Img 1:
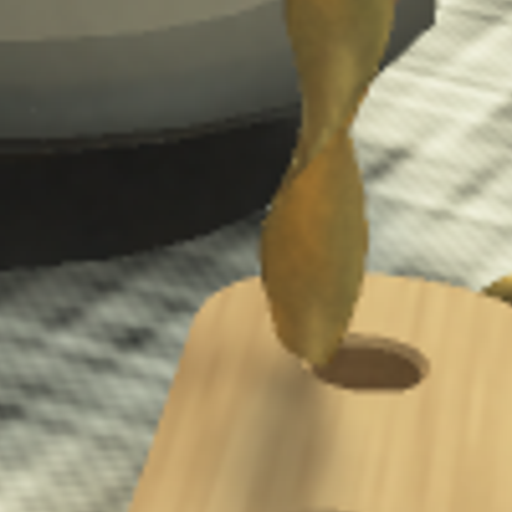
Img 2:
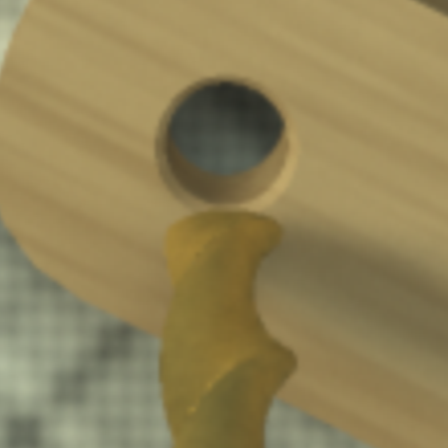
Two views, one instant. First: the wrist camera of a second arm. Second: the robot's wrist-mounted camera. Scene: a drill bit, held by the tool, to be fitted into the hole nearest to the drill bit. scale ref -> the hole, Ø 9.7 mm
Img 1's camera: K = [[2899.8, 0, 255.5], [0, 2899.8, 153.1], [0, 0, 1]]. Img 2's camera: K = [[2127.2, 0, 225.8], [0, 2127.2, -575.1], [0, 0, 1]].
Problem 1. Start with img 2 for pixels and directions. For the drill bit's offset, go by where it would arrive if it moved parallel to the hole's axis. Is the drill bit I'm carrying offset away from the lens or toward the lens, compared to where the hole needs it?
It's offset away from the lens.
